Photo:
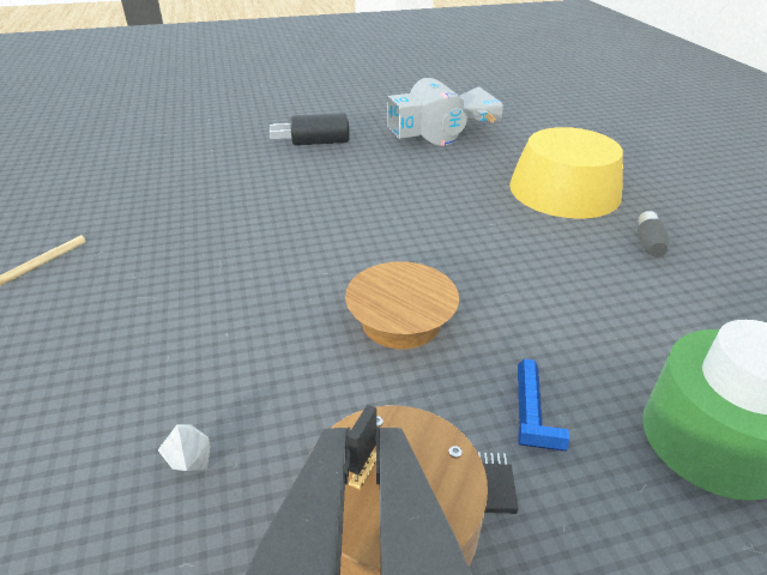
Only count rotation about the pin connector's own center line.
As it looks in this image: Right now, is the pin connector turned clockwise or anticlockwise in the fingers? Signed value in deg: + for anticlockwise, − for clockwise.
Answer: -26
